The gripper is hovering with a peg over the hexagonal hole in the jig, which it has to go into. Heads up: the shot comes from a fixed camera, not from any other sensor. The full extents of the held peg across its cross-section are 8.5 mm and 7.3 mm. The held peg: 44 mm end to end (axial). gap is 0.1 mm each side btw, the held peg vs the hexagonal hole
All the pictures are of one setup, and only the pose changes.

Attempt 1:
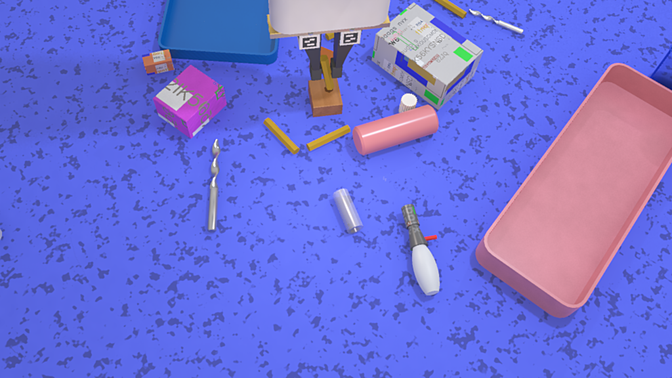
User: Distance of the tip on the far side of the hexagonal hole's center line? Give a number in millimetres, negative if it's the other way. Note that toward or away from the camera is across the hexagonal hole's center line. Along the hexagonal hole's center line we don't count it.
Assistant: 1.0
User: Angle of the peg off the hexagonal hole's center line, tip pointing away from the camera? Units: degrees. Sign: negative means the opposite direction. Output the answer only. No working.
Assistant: 2.3
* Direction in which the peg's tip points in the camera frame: [0.12, 0.43, 0.89]
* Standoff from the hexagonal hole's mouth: 2.2 mm

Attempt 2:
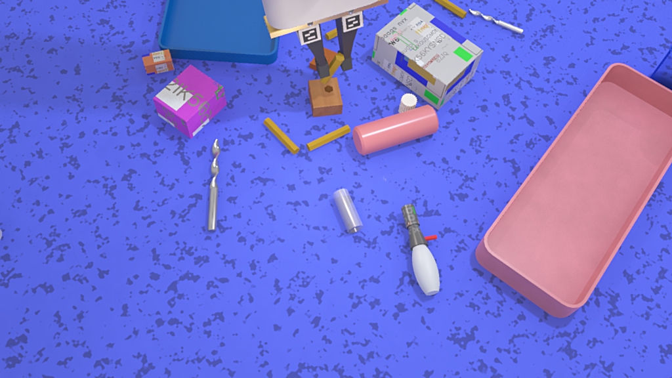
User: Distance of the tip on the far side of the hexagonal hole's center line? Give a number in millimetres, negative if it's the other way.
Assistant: -2.2
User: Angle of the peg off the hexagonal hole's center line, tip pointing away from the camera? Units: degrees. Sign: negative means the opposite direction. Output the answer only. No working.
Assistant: 8.6
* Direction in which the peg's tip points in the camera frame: [-0.33, 0.29, 0.90]
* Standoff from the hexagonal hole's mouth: 16.1 mm

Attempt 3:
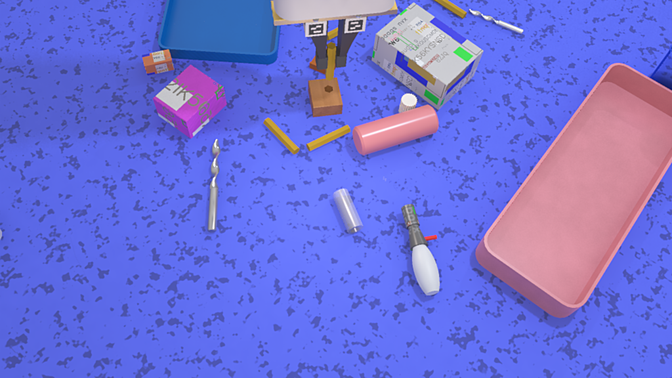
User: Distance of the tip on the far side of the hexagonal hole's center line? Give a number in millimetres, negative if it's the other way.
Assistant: 0.0
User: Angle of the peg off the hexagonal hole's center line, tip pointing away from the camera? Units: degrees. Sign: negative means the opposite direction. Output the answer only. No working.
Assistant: 0.0
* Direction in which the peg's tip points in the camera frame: [-0.05, 0.46, 0.89]
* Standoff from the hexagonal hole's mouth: 17.9 mm

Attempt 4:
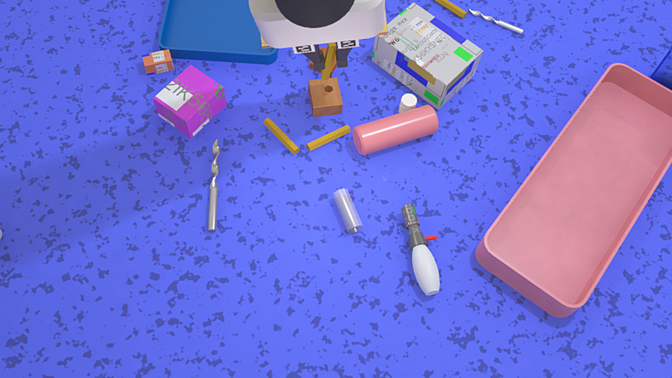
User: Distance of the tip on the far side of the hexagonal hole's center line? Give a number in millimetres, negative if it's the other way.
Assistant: -1.8
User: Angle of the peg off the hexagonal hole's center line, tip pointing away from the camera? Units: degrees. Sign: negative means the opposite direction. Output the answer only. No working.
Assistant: -2.0
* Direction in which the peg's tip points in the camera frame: [-0.17, 0.48, 0.86]
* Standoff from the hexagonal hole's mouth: 20.0 mm
